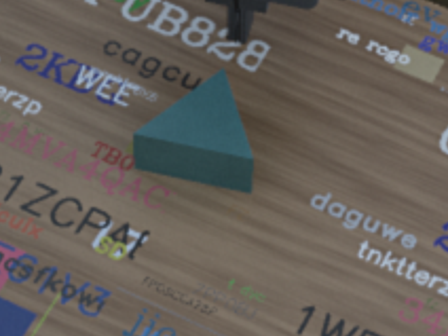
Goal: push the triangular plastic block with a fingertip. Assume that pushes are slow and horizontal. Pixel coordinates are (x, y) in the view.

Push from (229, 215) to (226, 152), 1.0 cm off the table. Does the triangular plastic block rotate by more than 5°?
Yes
